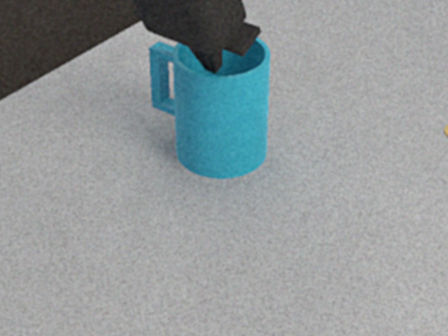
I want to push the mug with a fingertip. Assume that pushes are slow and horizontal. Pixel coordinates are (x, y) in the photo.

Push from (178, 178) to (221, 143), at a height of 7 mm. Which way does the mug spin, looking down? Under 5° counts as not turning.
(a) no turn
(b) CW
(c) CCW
c
